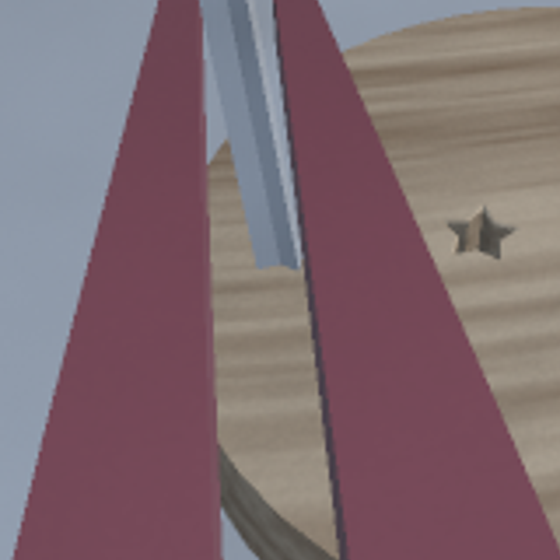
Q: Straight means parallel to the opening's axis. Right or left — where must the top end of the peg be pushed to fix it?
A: It must be pushed to the right.

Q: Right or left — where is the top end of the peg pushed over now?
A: It is pushed over to the left.

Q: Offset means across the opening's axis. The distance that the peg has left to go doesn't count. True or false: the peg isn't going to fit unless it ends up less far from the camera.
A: False

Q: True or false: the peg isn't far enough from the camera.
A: True

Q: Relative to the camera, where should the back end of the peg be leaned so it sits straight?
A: Toward the camera

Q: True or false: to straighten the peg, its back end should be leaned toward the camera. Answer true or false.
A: true

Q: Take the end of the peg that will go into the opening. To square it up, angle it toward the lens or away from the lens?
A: Away from the lens

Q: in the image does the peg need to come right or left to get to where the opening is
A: right

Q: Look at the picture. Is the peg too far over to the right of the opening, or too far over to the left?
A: left
